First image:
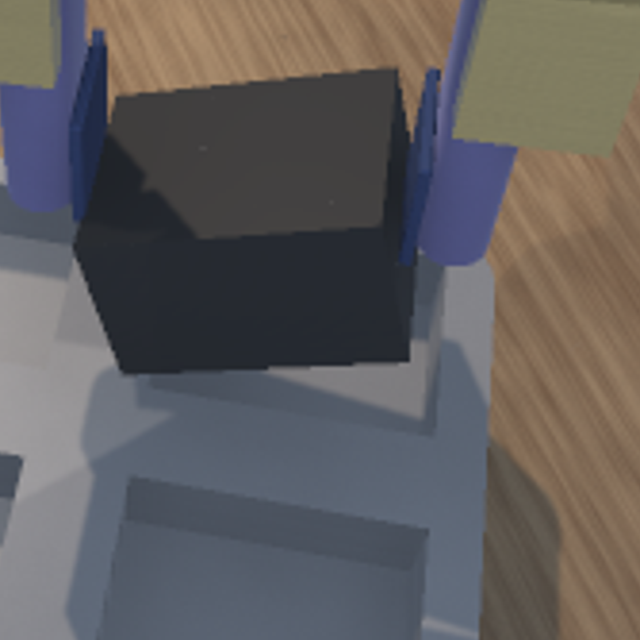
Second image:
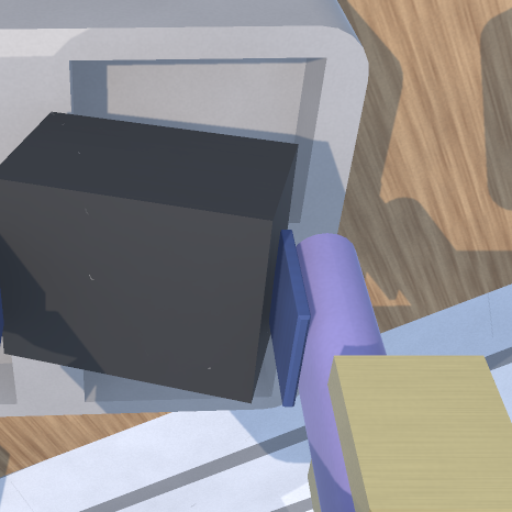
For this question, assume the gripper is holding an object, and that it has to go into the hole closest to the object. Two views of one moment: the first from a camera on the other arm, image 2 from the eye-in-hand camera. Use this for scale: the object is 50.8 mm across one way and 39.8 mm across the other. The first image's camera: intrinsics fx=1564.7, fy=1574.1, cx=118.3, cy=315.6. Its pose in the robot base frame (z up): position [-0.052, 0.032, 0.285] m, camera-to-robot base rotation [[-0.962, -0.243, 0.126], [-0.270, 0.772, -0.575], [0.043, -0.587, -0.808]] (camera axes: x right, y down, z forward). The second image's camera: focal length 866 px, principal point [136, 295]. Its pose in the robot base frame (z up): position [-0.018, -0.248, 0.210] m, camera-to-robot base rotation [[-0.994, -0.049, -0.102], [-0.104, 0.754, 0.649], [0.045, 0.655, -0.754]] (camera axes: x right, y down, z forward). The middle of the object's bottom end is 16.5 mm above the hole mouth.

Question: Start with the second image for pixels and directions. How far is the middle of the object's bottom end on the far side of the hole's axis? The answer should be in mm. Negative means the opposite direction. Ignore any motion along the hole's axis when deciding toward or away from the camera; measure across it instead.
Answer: 5
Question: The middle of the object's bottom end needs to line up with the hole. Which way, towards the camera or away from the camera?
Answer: Towards
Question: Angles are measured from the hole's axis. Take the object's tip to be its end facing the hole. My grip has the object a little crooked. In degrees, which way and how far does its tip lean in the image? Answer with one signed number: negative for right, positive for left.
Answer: -18°
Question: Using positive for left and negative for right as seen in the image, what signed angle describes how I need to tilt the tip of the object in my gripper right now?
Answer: 18°
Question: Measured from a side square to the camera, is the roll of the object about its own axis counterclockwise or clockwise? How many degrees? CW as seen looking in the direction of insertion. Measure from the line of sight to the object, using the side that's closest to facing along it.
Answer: 23° counterclockwise
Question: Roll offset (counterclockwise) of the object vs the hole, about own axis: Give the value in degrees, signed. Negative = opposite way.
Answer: 0
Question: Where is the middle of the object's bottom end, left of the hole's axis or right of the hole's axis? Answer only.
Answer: Left
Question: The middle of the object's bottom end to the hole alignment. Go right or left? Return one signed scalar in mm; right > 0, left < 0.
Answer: 8
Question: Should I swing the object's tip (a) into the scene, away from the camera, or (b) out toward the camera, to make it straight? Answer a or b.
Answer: b
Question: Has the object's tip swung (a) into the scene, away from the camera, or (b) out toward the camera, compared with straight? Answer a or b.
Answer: a
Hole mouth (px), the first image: [302, 320]
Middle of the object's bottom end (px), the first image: [274, 287]
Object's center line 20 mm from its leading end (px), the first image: [251, 205]
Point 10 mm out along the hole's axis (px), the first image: [310, 288]
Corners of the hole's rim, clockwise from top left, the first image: [182, 213], [447, 257], [435, 437], [147, 387]
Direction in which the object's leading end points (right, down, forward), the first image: [0.26, 0.69, 0.67]
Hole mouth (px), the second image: [193, 148]
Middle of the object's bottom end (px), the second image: [167, 214]
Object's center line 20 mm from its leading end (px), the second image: [141, 263]
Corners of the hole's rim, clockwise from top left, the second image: [69, 60], [327, 57], [300, 222], [76, 227]
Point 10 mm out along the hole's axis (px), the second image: [197, 172]
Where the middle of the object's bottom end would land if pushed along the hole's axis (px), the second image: [162, 172]
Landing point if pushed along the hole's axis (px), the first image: [263, 340]
